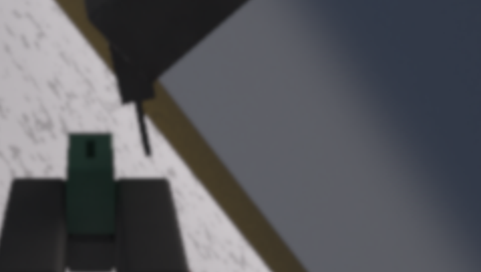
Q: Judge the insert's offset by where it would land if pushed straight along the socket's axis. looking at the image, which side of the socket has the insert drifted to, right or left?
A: right
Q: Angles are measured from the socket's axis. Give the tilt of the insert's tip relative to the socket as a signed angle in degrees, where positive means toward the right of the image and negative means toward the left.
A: +11°
